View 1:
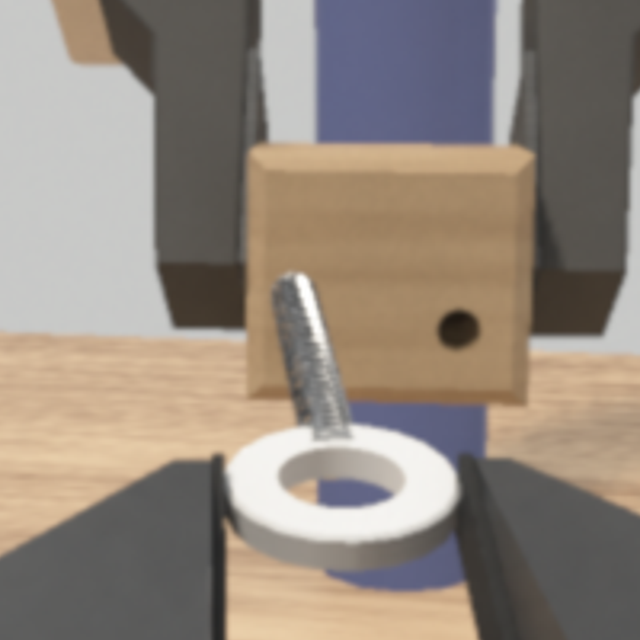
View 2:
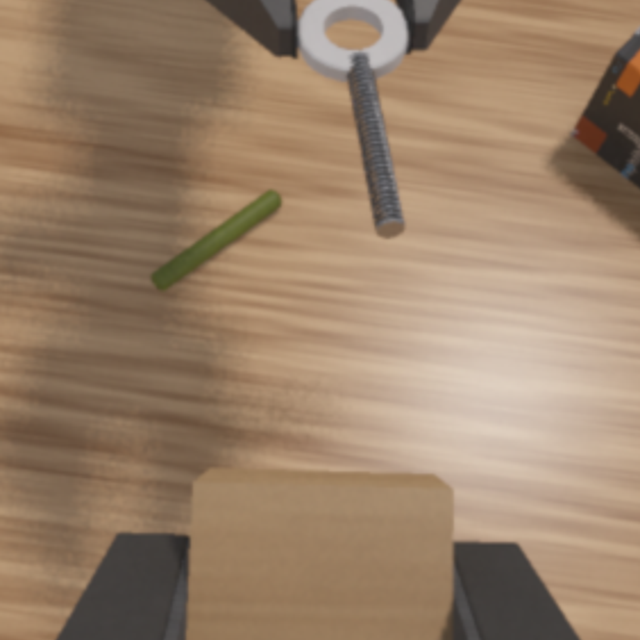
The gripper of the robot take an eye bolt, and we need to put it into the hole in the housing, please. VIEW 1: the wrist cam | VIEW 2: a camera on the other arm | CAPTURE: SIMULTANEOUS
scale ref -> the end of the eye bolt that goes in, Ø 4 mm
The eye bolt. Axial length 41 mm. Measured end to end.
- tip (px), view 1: (293, 293)
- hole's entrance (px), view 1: (458, 331)
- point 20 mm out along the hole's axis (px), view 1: (469, 362)
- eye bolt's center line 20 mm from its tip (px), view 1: (319, 400)
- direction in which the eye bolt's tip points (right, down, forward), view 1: [-0.06, -0.37, 0.93]
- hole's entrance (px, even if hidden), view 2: (262, 484)
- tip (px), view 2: (390, 230)
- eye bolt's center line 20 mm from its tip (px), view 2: (367, 108)
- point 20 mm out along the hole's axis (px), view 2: (267, 332)
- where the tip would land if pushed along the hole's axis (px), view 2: (387, 481)
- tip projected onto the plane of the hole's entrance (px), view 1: (307, 255)
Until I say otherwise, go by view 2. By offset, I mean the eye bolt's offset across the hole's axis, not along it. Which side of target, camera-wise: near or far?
Near.
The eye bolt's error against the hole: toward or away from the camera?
Toward
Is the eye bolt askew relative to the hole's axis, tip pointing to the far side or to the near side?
near side
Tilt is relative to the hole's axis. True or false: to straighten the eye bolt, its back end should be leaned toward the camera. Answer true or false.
true
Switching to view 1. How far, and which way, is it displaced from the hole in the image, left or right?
15.2 mm left
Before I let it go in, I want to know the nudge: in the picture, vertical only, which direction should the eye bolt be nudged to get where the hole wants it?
Down
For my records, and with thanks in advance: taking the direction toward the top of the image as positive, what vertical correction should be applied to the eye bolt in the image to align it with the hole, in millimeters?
-7.5 mm
